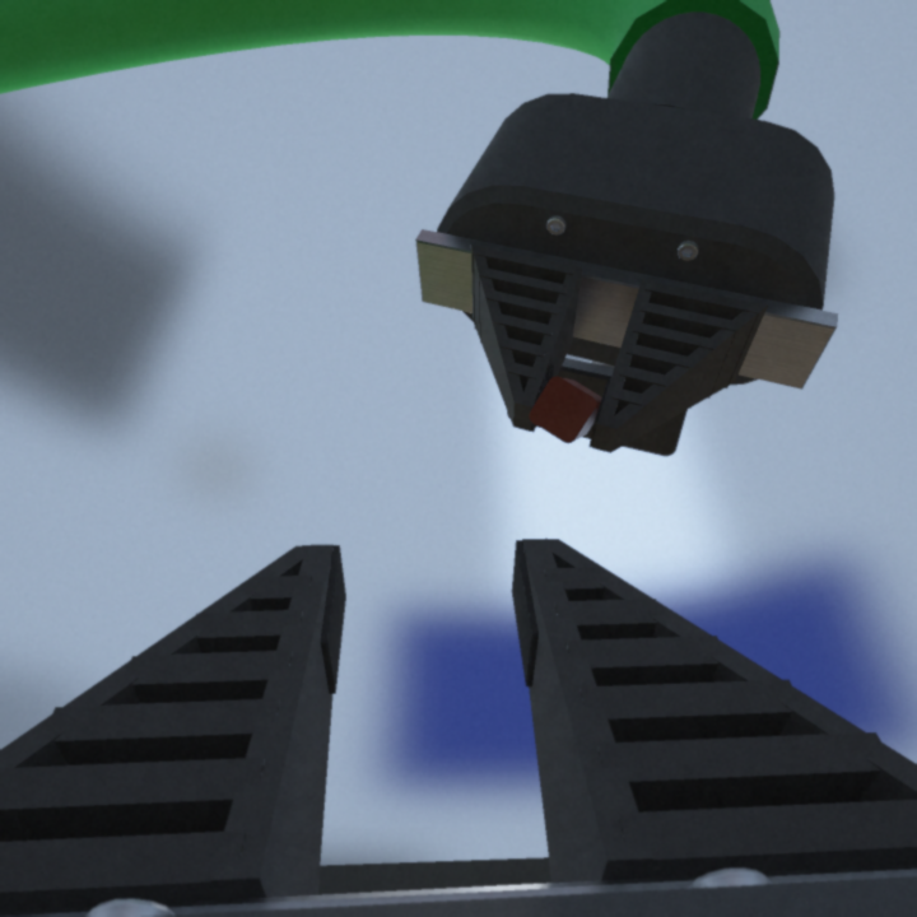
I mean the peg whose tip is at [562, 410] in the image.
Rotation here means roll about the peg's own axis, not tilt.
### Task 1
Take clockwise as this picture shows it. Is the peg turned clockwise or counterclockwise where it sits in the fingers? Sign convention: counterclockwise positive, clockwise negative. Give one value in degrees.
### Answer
-17
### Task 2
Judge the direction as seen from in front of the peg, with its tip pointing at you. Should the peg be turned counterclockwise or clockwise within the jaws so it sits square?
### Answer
counterclockwise
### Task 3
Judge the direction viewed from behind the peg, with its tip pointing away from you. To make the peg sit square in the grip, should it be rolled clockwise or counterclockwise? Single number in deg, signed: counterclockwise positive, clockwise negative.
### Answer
-17
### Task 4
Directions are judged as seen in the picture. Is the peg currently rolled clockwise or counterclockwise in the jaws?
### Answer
clockwise
